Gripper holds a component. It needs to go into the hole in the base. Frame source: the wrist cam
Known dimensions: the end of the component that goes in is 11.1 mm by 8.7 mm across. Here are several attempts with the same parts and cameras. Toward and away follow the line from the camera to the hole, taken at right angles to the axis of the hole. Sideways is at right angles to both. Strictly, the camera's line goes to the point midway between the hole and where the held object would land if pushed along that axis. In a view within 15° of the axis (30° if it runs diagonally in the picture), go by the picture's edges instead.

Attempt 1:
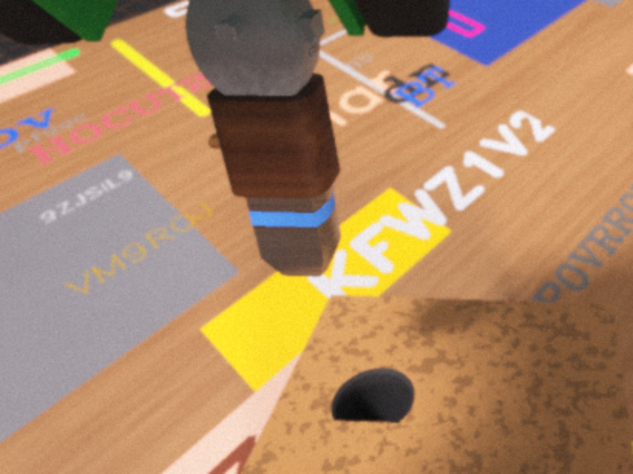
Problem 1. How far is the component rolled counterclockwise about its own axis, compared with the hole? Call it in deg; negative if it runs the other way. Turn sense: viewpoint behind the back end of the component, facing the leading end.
-3
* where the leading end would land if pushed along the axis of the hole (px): [317, 406]

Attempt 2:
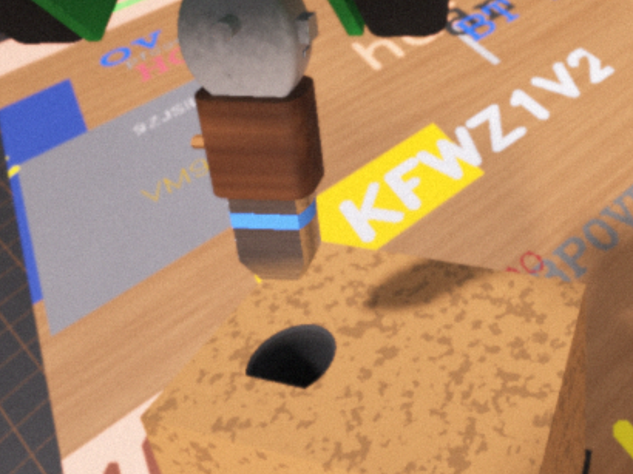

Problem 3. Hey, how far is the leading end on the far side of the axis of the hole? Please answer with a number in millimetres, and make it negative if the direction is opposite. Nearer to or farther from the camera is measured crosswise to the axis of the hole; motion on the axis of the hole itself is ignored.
2

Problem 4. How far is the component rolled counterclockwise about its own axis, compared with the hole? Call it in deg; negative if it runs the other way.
13
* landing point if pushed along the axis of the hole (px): [302, 345]

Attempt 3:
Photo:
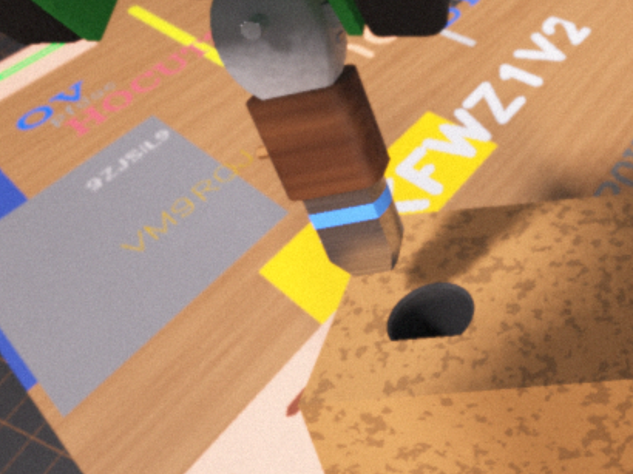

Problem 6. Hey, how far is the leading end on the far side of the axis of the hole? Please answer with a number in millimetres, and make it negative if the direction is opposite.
4

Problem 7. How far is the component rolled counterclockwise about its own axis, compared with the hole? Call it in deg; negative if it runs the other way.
0
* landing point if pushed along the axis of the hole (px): [388, 309]

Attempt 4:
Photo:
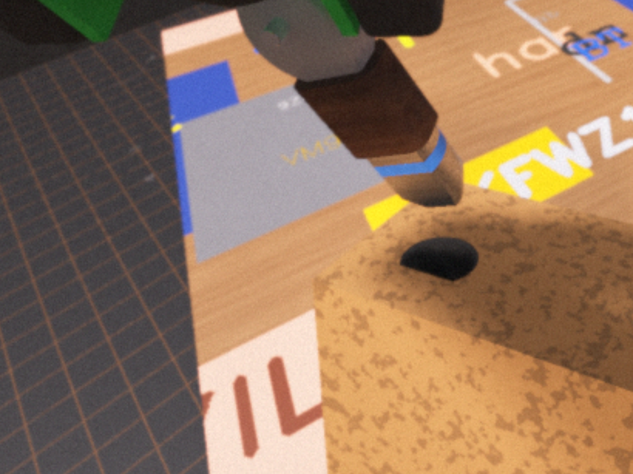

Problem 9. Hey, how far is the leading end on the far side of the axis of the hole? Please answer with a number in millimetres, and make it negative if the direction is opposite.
-1

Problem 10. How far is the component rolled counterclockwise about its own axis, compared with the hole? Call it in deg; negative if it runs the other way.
7
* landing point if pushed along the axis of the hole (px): [445, 263]

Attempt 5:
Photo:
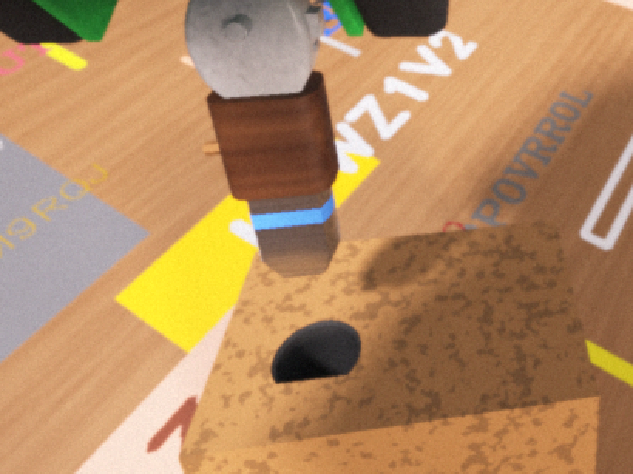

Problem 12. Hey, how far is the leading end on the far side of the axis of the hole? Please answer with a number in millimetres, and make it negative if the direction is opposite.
3

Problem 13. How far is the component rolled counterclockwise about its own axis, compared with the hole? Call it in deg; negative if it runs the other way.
-1
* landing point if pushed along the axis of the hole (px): [320, 336]

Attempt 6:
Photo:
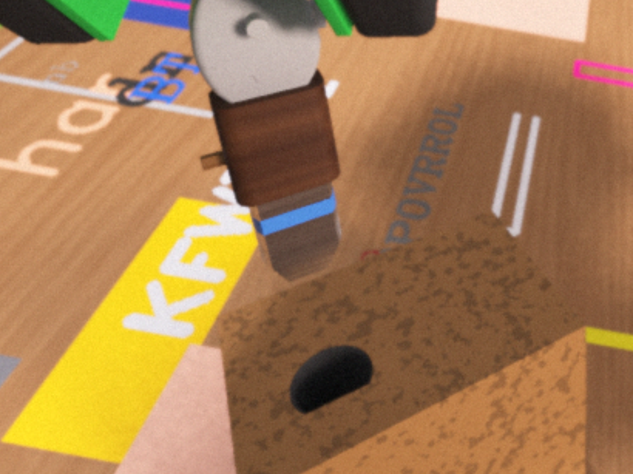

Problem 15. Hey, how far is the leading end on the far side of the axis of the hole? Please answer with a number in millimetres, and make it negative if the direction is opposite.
0

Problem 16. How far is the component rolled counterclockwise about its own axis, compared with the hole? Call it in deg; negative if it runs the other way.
0
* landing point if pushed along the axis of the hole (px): [332, 380]

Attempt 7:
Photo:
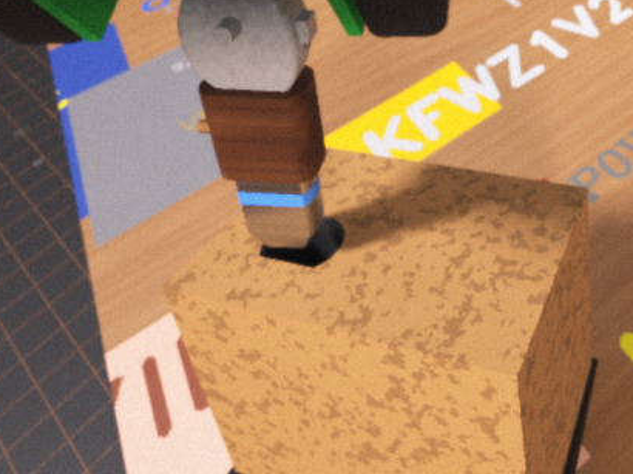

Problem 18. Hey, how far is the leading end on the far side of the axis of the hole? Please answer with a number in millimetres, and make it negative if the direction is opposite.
-1

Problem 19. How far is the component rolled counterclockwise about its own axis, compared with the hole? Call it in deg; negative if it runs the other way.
17
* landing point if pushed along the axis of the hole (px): [294, 249]

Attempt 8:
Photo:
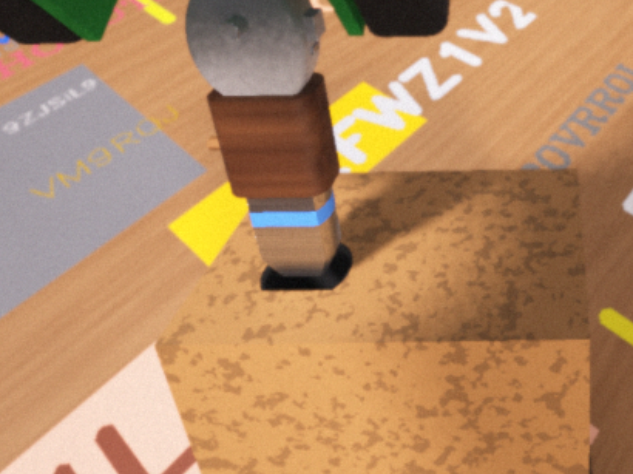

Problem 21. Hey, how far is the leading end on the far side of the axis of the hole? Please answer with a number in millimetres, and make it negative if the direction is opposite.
0

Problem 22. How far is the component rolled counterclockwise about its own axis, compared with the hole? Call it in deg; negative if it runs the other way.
0
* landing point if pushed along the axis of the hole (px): [307, 269]
